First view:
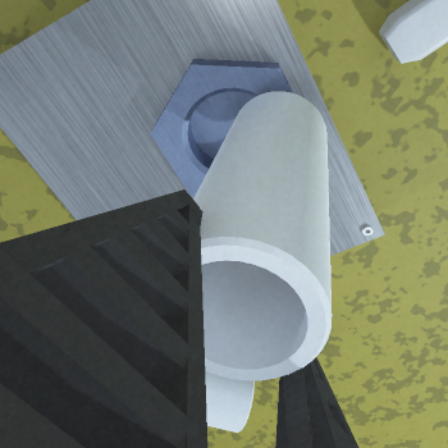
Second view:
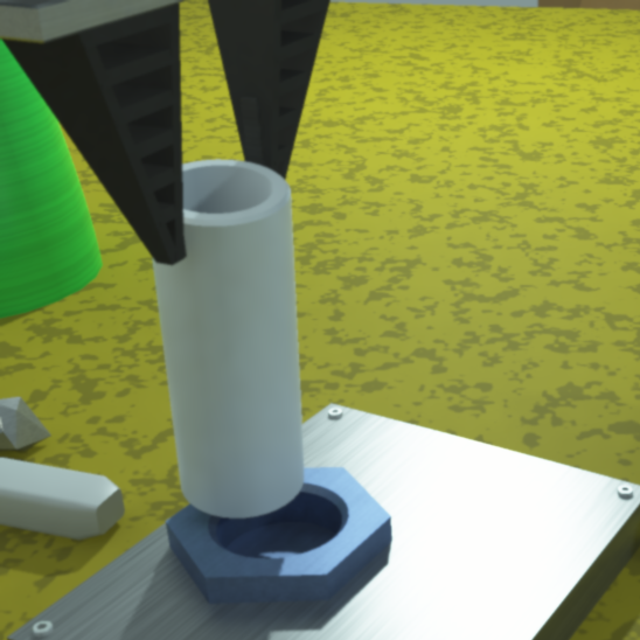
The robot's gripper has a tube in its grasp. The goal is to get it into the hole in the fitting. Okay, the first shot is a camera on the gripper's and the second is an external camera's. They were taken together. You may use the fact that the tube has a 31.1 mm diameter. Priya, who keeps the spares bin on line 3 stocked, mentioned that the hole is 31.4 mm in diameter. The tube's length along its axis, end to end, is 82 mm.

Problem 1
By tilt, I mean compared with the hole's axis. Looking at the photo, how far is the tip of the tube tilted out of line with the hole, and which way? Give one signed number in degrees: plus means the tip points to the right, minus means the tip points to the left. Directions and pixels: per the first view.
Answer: 8°

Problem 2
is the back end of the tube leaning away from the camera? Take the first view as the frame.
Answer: no

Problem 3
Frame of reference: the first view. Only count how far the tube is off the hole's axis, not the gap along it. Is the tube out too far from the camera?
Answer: No

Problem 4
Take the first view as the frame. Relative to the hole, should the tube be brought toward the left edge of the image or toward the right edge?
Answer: It should be brought toward the left edge.
